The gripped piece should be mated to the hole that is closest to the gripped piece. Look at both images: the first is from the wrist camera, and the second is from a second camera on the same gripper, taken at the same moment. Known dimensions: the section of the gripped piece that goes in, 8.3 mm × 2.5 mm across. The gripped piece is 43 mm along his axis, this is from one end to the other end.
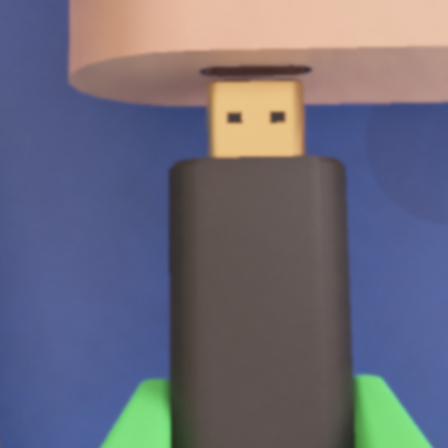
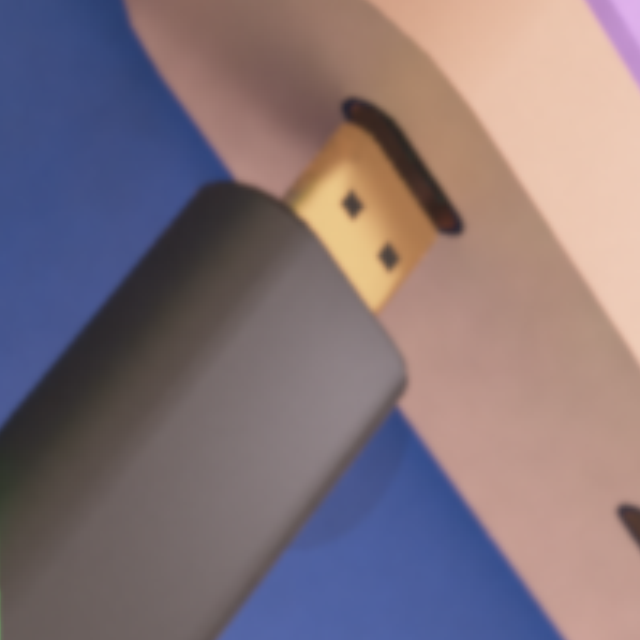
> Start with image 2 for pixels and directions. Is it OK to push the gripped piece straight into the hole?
Yes. It's lined up and straight, so slide it straight in.

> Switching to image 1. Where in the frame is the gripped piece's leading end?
(255, 82)

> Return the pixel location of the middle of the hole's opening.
(255, 70)

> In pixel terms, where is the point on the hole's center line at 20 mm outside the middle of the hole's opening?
(260, 305)

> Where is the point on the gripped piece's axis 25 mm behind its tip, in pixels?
(261, 379)

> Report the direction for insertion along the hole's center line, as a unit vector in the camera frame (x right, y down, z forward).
[-0.01, -0.97, 0.23]

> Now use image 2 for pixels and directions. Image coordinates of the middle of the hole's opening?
(403, 167)

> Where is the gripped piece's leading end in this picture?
(390, 180)

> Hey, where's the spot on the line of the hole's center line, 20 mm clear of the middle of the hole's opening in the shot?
(163, 467)

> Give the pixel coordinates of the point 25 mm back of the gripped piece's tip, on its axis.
(85, 564)

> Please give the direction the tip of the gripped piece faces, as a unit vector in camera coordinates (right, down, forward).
[0.63, -0.67, 0.39]

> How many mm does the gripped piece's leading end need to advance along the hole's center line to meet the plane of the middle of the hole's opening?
1 mm

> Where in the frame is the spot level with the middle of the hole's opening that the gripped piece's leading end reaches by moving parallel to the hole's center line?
(402, 166)

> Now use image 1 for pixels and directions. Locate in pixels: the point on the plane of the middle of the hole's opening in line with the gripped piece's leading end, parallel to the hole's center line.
(254, 70)
